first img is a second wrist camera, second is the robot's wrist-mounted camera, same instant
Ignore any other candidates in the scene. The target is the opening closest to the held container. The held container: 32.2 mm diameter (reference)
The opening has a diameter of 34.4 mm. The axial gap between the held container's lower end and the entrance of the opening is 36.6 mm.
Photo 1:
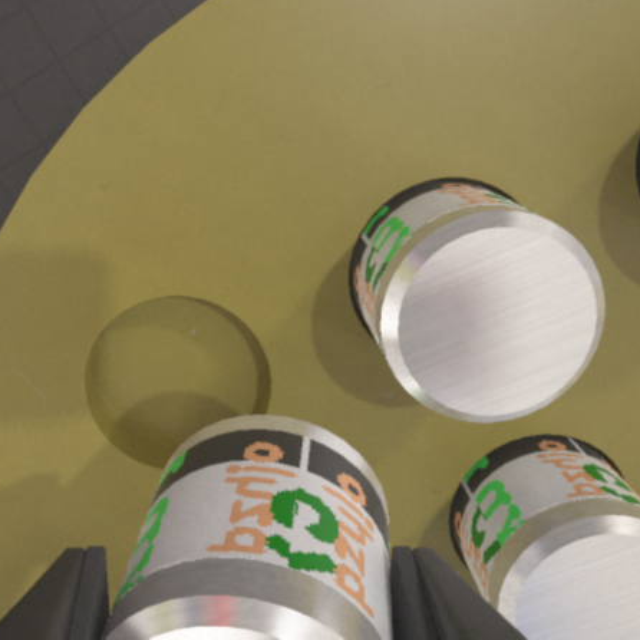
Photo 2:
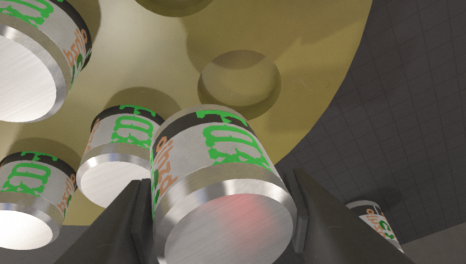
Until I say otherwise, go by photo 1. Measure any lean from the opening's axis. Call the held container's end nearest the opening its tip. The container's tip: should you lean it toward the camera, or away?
away
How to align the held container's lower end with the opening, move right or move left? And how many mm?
left, 15.7 mm
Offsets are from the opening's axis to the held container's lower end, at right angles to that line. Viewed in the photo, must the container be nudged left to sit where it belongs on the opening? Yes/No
Yes
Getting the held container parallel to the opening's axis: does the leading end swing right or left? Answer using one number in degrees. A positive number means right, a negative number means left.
-8
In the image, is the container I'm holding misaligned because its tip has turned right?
Yes
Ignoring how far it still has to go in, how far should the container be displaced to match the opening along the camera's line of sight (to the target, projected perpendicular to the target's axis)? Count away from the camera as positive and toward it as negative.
-2.8 mm
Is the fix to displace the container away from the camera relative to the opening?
No
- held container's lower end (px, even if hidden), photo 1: [271, 504]
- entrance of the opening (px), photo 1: [177, 385]
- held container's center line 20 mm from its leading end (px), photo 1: [254, 609]
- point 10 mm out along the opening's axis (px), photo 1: [174, 407]
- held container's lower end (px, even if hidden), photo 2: [203, 148]
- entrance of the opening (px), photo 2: [239, 88]
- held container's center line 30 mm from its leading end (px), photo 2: [224, 220]
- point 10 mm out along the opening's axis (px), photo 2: [242, 103]
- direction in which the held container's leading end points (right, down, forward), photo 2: [-0.24, -0.51, 0.82]
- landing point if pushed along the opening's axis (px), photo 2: [200, 84]
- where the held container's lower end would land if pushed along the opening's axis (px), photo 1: [262, 403]
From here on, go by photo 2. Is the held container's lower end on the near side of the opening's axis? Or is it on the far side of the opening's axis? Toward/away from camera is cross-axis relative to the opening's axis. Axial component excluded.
near side
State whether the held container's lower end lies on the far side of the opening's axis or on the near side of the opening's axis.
near side
